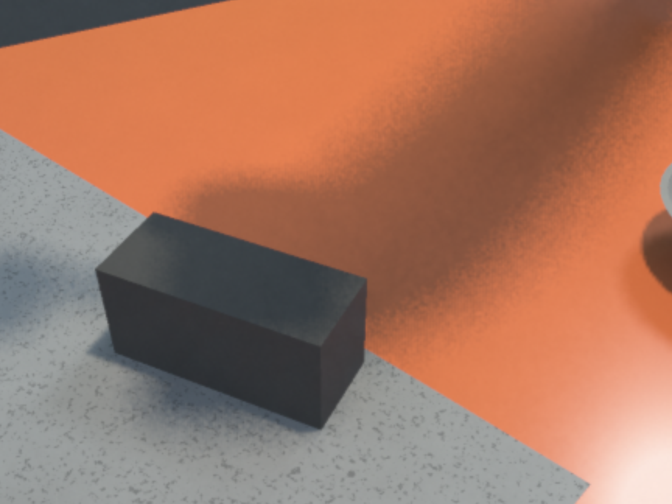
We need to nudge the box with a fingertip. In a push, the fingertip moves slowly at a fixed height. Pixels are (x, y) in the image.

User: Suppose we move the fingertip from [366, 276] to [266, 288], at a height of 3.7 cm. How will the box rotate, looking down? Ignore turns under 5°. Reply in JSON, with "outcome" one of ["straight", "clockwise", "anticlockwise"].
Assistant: {"outcome": "clockwise"}
